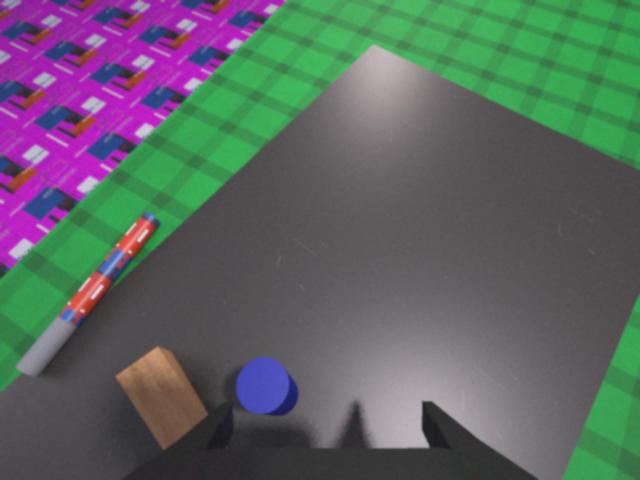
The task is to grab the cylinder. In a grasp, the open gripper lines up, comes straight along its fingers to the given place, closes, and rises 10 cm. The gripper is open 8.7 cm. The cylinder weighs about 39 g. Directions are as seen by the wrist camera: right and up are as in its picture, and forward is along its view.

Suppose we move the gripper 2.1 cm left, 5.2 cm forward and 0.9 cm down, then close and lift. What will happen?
It's held firmly, and lifts cleanly.

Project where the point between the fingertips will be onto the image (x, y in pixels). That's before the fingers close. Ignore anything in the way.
(291, 389)
